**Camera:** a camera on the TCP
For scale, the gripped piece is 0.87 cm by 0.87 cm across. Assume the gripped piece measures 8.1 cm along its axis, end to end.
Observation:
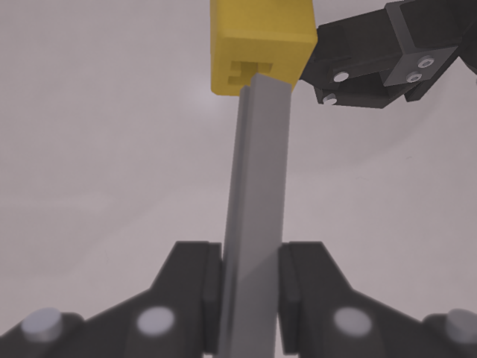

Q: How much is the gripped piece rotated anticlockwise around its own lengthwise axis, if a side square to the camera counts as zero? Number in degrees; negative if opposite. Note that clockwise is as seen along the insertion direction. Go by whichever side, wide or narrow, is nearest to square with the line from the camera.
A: -25
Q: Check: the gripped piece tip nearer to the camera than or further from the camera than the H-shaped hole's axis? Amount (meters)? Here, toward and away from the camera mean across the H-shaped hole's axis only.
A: Nearer, 0.0046 m
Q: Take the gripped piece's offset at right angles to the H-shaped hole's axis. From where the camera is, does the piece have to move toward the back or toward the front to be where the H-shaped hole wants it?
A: back
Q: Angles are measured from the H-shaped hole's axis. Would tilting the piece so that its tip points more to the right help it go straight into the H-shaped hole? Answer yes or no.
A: no
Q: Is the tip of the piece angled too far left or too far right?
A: Too far right
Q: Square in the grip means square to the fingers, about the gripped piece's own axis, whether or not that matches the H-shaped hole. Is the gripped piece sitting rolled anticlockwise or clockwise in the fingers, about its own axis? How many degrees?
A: Clockwise, 24 degrees
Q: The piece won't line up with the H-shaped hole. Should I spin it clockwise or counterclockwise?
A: Spin it 16° counterclockwise.
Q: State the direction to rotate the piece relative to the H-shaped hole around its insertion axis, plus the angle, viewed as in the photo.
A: counterclockwise, 16°
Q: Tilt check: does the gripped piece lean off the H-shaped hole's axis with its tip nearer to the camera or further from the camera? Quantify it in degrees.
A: Nearer, 4 degrees
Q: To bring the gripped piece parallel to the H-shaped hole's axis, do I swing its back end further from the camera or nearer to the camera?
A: Nearer
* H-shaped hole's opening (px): (249, 74)
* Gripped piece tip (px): (265, 87)
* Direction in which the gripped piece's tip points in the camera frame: [0.10, -0.96, 0.26]
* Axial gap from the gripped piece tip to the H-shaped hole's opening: 0.0069 m
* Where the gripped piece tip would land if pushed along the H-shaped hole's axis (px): (263, 61)
